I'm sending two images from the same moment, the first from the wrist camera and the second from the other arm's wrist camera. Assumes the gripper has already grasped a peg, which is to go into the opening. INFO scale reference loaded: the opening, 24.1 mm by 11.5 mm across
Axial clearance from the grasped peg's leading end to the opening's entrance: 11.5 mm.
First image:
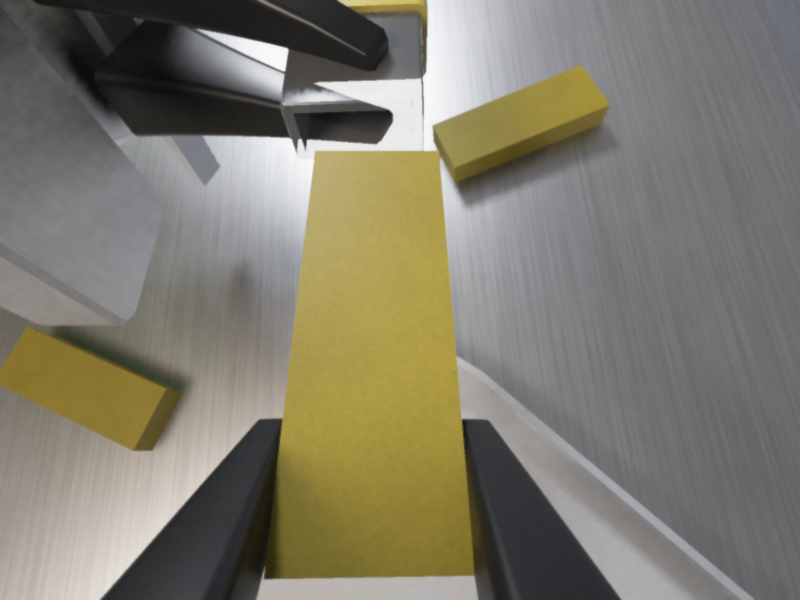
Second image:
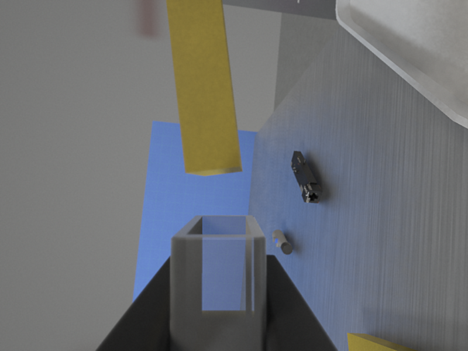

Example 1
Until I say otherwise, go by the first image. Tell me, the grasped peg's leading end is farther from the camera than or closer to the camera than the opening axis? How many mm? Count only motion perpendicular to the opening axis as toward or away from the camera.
Closer, 1.5 mm

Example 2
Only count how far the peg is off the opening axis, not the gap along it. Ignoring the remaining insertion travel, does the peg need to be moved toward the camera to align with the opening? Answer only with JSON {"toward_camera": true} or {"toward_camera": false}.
{"toward_camera": false}

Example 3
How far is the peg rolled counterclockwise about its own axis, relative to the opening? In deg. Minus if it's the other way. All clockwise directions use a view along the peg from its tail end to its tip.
-3

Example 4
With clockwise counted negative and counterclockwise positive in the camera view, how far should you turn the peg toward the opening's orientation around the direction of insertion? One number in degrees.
+3°

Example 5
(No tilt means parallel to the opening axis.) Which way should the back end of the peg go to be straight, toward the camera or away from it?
Away from the camera, by 7°.
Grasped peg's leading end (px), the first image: (377, 172)
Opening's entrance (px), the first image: (356, 132)
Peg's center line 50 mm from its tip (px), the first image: (374, 421)
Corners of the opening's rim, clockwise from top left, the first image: (293, 113), (412, 109), (413, 150), (305, 153)
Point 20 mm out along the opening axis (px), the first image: (352, 211)
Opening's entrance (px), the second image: (221, 223)
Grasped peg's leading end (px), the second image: (219, 172)
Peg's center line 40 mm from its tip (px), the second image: (200, 10)
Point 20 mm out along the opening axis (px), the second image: (222, 133)
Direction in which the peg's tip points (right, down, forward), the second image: [0.12, 0.99, -0.03]
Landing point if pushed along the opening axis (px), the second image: (219, 220)
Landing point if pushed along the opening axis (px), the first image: (378, 128)
